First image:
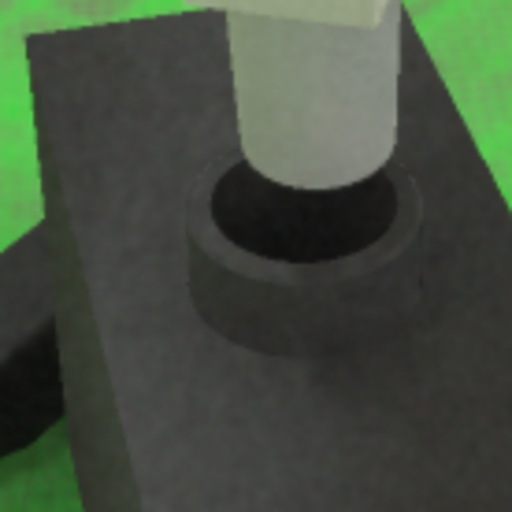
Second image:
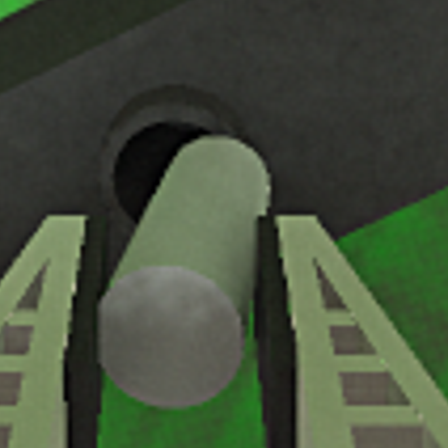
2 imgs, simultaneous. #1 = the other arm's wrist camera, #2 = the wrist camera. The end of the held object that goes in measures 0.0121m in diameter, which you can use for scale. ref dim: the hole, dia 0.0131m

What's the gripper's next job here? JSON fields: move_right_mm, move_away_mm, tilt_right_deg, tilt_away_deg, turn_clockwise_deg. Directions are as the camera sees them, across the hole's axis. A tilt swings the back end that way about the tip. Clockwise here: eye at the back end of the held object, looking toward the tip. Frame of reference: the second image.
{"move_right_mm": -4.8, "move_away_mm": 0.6, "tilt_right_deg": 5, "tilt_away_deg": 0, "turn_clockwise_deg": 0}
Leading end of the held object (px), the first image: [318, 135]
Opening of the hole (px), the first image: [304, 202]
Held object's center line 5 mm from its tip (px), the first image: [316, 82]
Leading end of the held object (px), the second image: [217, 186]
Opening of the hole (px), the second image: [173, 179]
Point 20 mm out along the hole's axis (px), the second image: [162, 252]
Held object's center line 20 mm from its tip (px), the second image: [193, 260]
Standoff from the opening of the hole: 2.2 mm
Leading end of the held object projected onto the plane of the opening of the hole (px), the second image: [218, 178]
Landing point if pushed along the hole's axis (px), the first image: [318, 160]
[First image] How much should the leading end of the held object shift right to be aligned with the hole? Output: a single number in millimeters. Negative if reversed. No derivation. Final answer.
-1.1
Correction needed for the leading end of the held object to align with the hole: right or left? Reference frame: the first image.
Left
